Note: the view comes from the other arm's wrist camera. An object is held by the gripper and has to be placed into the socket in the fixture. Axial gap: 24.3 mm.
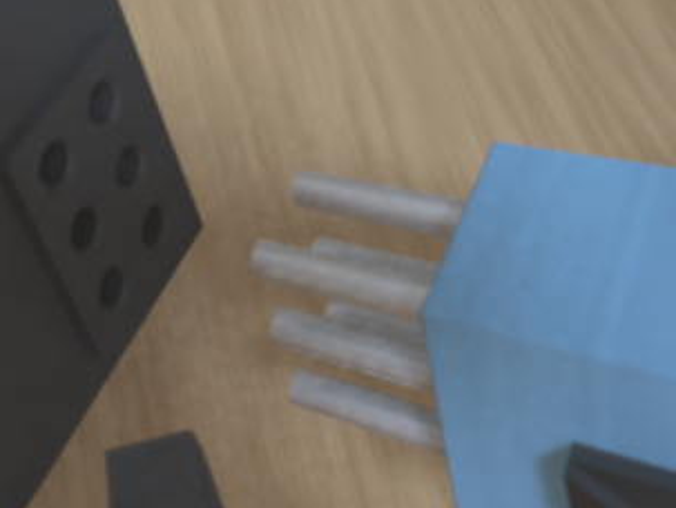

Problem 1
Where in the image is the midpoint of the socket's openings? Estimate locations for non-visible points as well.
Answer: (110, 198)

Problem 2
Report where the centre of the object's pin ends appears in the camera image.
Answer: (298, 289)

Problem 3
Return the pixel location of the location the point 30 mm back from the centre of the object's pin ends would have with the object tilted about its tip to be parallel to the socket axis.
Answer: (568, 361)

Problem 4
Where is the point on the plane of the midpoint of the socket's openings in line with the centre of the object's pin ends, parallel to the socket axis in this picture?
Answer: (135, 245)

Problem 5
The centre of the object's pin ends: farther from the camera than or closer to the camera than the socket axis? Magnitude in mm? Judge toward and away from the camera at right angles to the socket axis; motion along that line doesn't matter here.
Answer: farther, 8.8 mm

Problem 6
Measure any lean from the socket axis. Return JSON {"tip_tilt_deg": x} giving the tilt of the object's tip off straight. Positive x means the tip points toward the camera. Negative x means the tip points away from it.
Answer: {"tip_tilt_deg": 2}

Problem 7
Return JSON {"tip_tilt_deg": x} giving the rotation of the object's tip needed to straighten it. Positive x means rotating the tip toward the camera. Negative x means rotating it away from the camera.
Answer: {"tip_tilt_deg": -2}

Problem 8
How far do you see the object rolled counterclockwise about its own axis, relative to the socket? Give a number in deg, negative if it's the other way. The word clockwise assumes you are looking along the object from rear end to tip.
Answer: -1

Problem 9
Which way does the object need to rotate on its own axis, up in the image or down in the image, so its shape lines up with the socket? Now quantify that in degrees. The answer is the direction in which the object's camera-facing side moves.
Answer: down, 1 degree
